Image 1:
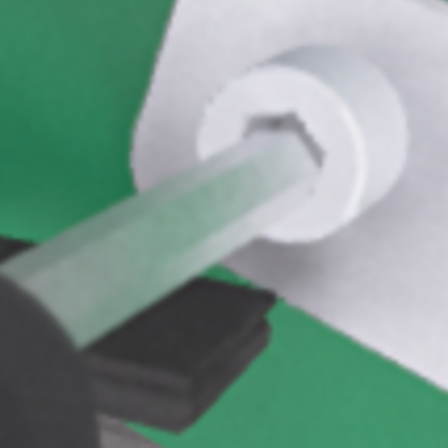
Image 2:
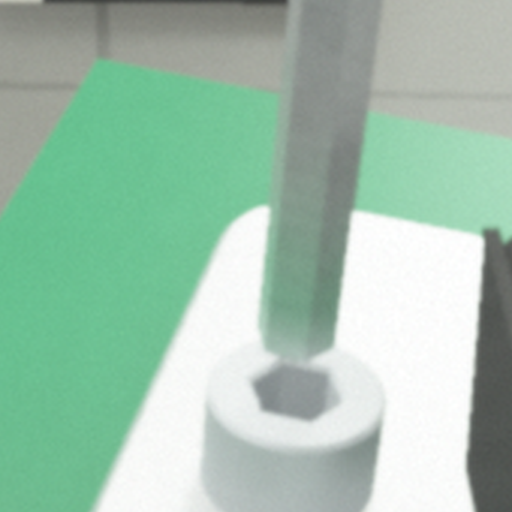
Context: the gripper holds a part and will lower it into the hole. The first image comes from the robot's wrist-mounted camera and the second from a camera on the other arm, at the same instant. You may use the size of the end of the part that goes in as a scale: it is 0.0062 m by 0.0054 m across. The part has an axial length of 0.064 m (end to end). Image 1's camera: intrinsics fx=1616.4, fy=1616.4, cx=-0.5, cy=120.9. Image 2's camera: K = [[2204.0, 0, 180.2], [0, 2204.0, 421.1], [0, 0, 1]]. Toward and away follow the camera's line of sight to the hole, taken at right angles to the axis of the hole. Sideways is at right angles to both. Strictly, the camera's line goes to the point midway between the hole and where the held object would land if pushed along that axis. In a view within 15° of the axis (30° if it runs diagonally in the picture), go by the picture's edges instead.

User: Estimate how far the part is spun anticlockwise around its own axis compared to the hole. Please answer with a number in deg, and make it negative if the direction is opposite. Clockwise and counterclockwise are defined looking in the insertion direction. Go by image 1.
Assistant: -4.2
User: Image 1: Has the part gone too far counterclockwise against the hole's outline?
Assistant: No
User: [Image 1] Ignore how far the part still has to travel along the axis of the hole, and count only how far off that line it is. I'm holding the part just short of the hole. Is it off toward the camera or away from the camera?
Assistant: It's off toward the camera.
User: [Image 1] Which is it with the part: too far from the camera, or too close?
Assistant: Too close to the camera, 1.7 mm.
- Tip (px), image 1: [281, 167]
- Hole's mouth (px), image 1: [276, 156]
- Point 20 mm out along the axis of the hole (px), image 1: [138, 234]
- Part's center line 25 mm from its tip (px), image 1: [93, 276]
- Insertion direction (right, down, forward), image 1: [0.57, -0.23, 0.79]
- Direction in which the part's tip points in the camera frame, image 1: [0.58, -0.23, 0.78]
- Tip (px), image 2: [295, 340]
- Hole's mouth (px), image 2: [297, 389]
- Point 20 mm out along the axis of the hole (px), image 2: [323, 159]
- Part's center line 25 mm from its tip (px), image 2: [330, 42]
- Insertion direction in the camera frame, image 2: [-0.05, 0.76, 0.64]
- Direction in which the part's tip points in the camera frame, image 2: [-0.06, 0.76, 0.65]
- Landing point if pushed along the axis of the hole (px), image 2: [291, 373]
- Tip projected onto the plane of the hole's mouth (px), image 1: [300, 157]
